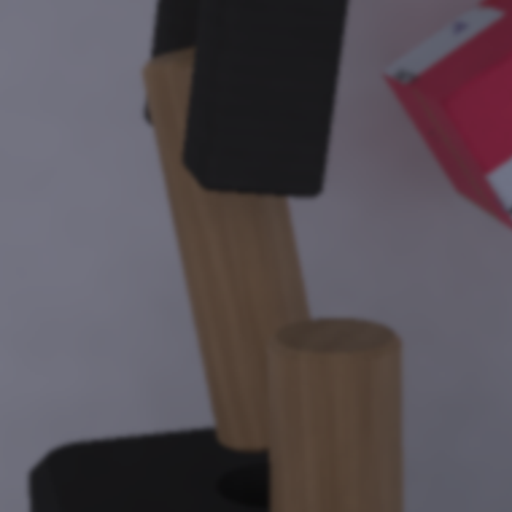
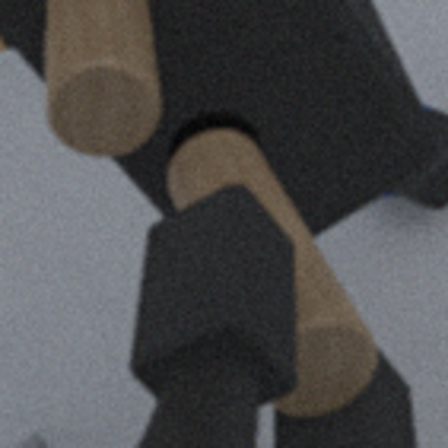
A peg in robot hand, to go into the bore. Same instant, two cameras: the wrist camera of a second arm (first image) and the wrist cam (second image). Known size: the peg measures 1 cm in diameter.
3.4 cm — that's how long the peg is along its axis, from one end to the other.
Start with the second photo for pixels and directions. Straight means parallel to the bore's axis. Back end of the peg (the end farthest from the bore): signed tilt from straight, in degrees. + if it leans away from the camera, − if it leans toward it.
-2°
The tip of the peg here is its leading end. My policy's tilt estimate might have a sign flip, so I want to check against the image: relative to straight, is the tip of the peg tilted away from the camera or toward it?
The tip is tilted away from the camera.
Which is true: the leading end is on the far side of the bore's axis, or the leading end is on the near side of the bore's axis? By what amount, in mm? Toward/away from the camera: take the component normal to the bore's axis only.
near side, 1 mm
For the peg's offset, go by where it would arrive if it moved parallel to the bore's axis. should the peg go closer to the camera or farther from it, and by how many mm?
farther from the camera, 1 mm
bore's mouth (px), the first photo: (274, 484)
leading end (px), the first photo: (275, 431)
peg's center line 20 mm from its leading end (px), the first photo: (230, 210)
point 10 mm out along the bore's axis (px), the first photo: (271, 375)
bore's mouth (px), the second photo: (215, 153)
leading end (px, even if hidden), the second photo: (213, 171)
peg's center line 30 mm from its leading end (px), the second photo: (306, 342)
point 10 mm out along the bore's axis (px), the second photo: (225, 205)
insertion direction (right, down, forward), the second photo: [-0.12, -0.47, 0.87]
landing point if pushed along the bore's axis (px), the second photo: (208, 143)
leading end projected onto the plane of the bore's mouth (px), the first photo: (276, 490)
